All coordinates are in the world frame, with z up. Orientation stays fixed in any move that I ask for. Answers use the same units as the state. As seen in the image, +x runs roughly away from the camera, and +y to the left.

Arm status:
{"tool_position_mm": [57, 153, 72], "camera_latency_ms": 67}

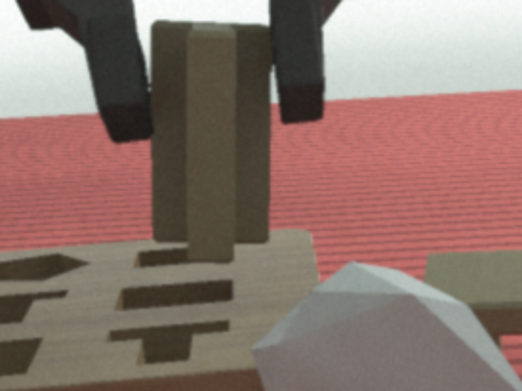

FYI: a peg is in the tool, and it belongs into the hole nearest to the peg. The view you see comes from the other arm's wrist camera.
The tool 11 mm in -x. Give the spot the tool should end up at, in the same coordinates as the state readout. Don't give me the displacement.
[46, 153, 72]
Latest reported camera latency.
67 ms
